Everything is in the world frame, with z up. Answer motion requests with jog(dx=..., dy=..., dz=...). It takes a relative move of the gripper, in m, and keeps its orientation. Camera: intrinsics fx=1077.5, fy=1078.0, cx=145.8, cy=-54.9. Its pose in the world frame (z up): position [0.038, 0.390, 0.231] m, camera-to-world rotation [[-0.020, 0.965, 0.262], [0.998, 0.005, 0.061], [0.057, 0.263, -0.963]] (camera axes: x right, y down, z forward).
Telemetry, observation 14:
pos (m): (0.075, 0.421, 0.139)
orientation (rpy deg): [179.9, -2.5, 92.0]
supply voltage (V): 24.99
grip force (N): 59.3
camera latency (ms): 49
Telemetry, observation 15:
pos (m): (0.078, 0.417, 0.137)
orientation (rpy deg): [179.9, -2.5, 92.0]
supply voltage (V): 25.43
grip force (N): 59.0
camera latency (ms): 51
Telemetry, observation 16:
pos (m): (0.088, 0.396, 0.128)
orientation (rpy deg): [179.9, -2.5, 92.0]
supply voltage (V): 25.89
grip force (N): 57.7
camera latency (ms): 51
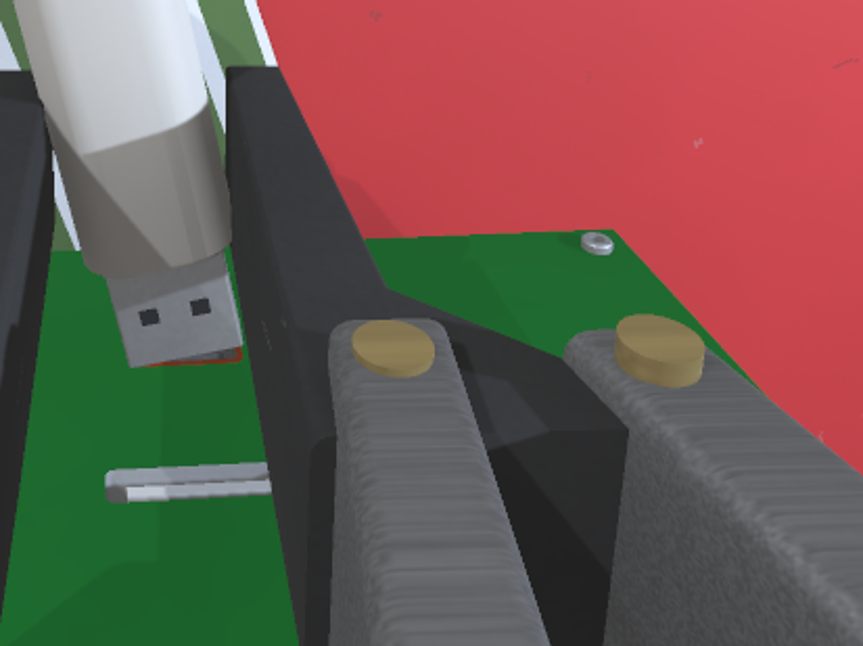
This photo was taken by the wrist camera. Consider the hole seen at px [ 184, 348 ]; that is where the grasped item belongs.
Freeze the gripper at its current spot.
jog(dx=0.000, dy=0.000, dz=0.000)
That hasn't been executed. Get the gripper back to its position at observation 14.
jog(dx=-0.013, dy=0.025, dz=0.011)
